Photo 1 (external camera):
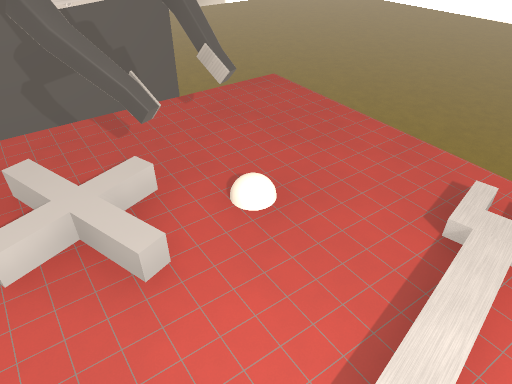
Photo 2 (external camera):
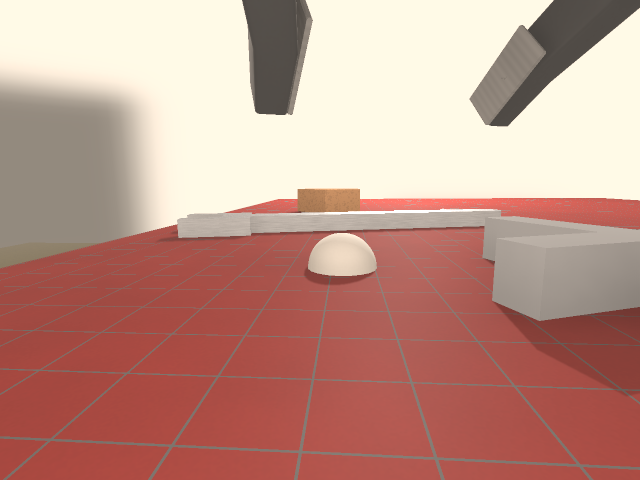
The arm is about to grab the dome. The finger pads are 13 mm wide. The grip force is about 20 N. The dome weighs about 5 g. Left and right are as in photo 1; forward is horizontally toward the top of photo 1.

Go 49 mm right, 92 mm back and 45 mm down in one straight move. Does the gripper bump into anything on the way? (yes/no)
no
